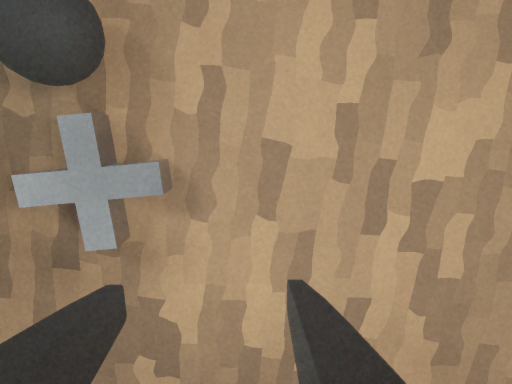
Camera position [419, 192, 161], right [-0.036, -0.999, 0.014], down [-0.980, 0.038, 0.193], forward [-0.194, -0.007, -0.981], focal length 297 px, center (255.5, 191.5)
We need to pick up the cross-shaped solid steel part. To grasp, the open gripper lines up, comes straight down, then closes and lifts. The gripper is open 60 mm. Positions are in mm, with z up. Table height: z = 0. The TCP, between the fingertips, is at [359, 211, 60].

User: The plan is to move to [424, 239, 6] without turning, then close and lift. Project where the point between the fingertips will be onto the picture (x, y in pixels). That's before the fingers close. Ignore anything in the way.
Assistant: [159, 126]

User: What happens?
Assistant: A finger hits the cross-shaped solid steel part on the way in.

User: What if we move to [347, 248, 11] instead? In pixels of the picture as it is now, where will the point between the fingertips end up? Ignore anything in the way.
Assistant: [152, 271]

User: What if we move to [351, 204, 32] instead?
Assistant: [230, 280]

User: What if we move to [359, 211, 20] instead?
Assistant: [218, 254]

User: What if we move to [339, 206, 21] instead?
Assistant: [229, 292]
